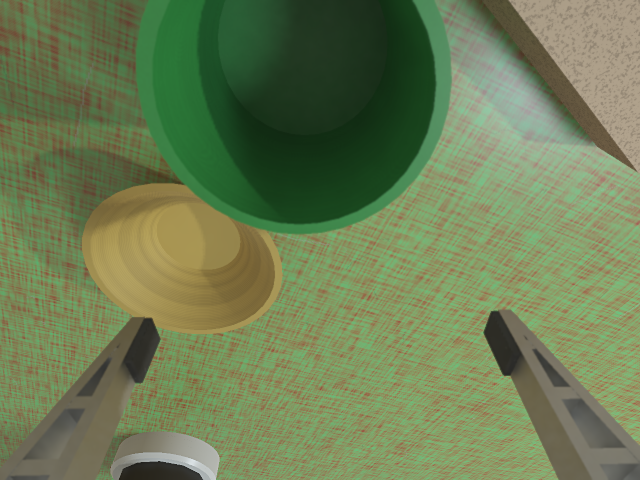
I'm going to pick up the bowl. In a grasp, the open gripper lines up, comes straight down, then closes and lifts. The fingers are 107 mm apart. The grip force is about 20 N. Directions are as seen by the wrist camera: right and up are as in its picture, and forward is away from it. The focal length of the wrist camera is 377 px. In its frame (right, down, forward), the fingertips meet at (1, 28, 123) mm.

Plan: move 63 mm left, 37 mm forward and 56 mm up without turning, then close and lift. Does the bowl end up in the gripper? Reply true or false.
false
